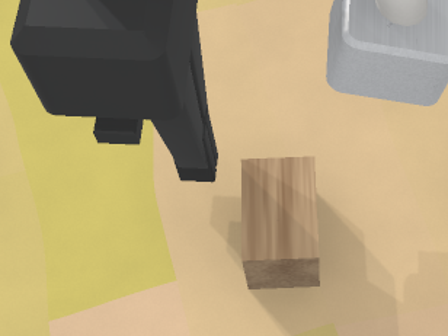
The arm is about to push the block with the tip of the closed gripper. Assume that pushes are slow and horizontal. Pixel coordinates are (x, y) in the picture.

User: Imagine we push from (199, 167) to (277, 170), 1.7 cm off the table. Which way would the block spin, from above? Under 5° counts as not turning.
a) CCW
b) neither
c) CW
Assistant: c
